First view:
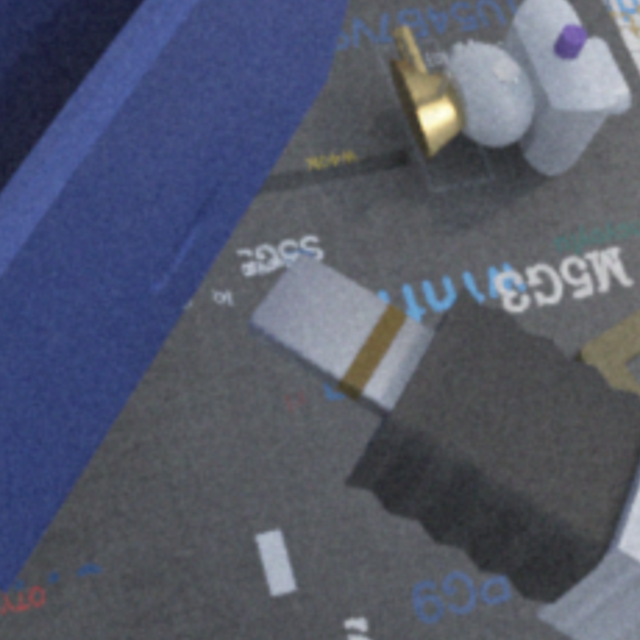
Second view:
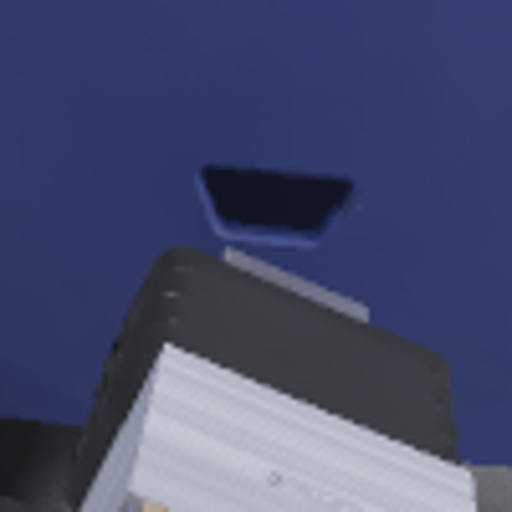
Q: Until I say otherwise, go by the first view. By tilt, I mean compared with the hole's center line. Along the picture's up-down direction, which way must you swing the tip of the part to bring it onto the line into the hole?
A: Downward
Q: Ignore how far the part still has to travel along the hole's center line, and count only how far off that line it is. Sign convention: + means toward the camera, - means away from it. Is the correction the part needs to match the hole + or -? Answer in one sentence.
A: The correction is +.
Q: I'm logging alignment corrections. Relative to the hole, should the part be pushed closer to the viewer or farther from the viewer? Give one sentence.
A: It should be pushed closer to the viewer.
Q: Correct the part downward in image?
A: No
